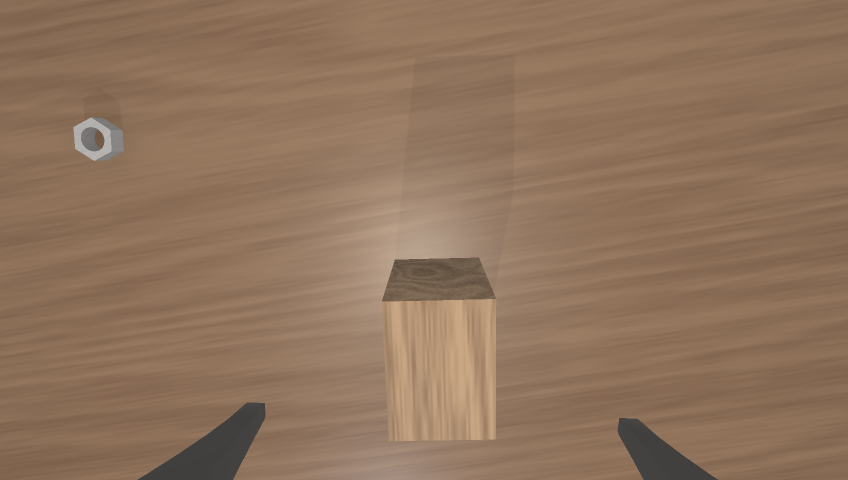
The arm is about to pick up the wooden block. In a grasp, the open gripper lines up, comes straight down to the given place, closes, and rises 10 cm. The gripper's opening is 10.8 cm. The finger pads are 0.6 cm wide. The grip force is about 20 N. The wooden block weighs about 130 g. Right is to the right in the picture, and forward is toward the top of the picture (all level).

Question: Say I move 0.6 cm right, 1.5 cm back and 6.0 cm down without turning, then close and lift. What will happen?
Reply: It's held firmly, and lifts cleanly.
